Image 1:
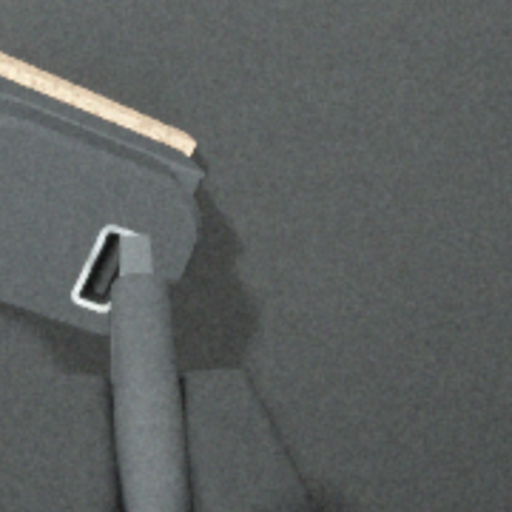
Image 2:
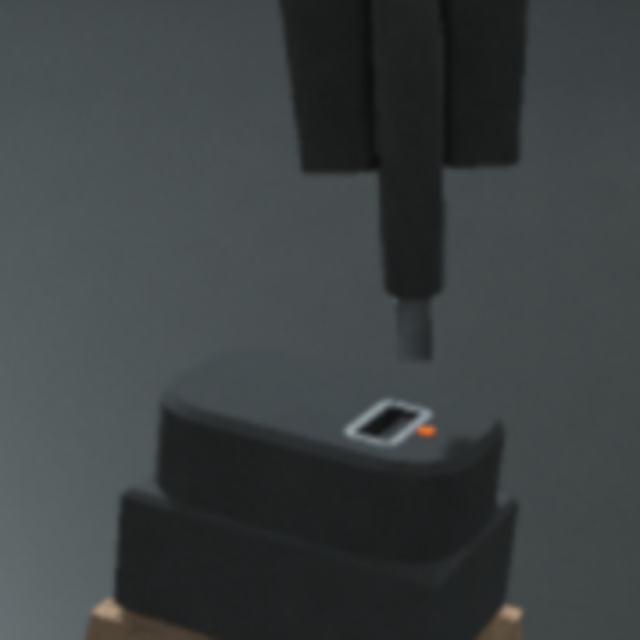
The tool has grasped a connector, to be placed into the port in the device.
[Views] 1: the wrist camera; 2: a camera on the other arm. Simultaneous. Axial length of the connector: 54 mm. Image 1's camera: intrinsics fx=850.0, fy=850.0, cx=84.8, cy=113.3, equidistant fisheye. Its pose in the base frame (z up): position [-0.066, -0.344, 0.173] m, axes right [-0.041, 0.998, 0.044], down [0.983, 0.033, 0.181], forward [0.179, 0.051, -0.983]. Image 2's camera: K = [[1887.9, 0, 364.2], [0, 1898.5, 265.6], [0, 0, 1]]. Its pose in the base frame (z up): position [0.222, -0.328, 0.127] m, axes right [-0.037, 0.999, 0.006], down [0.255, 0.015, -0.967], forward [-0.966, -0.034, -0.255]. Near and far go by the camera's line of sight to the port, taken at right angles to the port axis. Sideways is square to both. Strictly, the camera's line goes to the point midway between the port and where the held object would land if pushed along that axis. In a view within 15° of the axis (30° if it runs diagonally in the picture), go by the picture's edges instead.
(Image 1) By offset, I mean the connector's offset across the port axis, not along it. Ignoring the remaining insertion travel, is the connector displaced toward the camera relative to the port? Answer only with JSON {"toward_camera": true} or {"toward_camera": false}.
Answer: {"toward_camera": true}
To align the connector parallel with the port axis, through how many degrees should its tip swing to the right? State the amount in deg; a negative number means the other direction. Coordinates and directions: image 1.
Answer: -14
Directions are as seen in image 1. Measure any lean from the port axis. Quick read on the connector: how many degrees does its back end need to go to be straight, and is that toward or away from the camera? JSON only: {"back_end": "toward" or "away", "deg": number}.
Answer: {"back_end": "toward", "deg": 13}
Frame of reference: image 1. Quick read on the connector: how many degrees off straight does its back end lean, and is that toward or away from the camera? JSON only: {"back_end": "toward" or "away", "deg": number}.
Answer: {"back_end": "away", "deg": 13}
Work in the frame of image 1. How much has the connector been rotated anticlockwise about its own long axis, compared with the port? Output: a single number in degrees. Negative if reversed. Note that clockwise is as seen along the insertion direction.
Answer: +27
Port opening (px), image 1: (107, 269)
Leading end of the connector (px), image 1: (134, 265)
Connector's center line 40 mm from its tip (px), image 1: (149, 484)
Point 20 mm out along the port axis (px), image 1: (130, 323)
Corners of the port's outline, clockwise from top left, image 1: (109, 230), (138, 240), (105, 307), (76, 297)
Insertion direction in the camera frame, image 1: [-0.14, -0.22, 0.97]
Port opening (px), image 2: (388, 422)
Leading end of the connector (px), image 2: (413, 335)
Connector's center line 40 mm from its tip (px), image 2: (407, 72)
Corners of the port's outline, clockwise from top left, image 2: (351, 432), (389, 404), (424, 413), (387, 442)
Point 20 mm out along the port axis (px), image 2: (404, 280)
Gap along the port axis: 10.8 mm
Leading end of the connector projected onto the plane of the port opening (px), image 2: (404, 410)
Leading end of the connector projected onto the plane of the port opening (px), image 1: (121, 239)
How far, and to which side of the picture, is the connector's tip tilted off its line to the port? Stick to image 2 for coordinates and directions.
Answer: 6° to the right
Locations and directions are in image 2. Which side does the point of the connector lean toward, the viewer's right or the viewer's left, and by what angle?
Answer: The viewer's right, 6°
